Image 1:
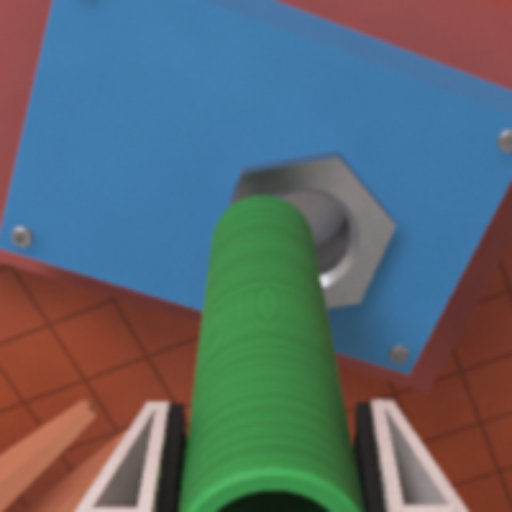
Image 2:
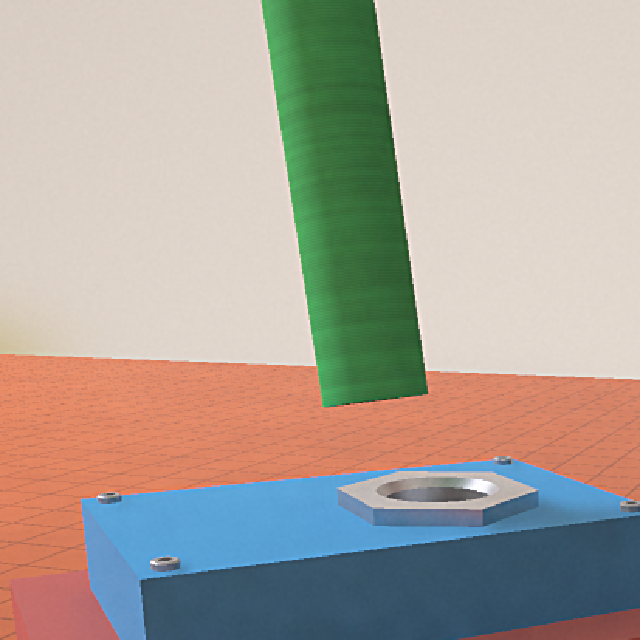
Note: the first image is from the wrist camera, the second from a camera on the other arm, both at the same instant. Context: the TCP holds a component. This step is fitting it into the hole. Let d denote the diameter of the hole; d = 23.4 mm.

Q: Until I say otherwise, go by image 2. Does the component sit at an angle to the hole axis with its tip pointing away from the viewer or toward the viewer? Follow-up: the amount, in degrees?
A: toward, 8°
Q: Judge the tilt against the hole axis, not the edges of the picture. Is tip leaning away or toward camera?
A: toward
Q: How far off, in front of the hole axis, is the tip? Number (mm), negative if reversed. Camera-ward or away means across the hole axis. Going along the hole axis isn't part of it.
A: 0
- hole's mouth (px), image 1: (303, 241)
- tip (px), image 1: (262, 246)
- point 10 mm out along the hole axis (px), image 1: (304, 260)
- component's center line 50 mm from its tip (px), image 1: (265, 327)
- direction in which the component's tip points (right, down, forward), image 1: [-0.03, -0.45, 0.89]
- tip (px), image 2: (375, 400)
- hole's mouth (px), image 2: (437, 488)
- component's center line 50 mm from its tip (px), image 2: (341, 162)
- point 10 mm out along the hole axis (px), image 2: (436, 444)
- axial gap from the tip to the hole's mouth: 20 mm
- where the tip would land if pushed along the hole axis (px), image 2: (379, 490)
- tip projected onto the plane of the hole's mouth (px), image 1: (262, 208)
